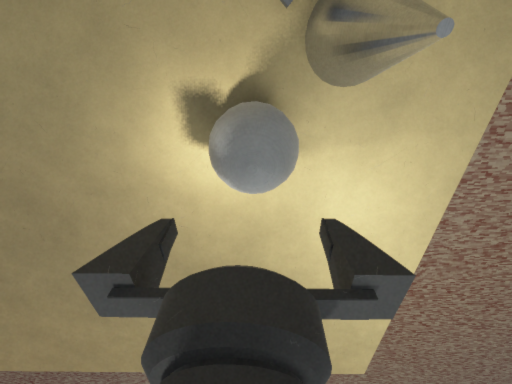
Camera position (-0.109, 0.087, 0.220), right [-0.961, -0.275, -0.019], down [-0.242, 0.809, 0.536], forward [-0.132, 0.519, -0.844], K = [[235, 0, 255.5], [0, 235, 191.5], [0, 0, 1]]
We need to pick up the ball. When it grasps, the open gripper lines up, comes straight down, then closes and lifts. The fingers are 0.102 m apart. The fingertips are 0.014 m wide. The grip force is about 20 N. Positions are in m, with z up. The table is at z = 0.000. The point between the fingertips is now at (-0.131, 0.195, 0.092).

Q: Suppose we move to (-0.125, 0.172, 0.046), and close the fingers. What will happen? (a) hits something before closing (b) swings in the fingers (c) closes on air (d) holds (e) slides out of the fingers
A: d
